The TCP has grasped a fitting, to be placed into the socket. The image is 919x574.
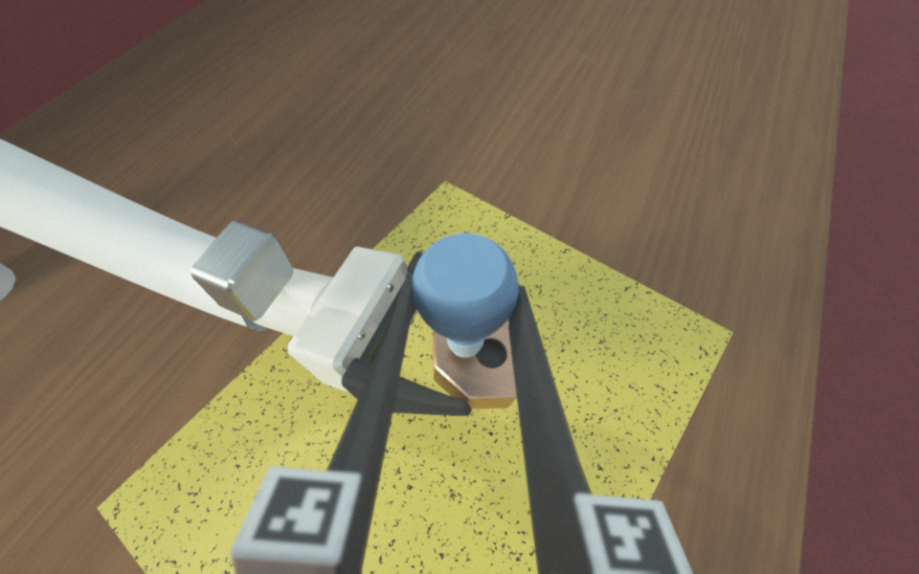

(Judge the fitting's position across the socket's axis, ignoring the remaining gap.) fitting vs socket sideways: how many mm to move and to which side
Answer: 13.9 mm, right
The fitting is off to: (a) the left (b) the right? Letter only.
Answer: a
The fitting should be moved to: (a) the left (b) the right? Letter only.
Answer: b
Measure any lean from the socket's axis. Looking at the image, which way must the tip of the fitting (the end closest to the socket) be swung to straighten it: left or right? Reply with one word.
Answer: left
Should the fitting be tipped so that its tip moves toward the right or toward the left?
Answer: Its tip should move toward the left.
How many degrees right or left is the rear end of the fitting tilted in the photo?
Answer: 6° left.
